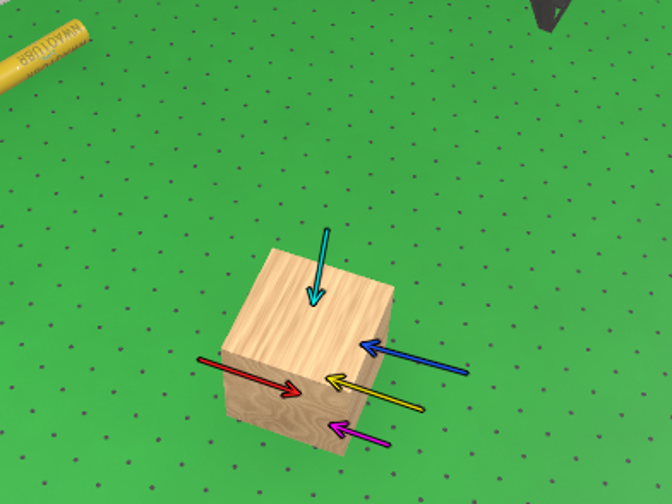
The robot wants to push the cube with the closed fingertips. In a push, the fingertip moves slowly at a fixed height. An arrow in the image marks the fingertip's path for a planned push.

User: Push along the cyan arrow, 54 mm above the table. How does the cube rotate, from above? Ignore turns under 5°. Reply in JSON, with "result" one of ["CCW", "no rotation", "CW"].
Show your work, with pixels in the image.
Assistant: The push goes from (327, 230) to (313, 303).
In the image, it goes mostly down.
The center of mass is at (308, 352). Projected to the push's height, it's at (309, 325).
The push's line passes through the center of mass.
Pushing down, through the center of mass, slides it with almost no turn.
Answer: {"result": "no rotation"}
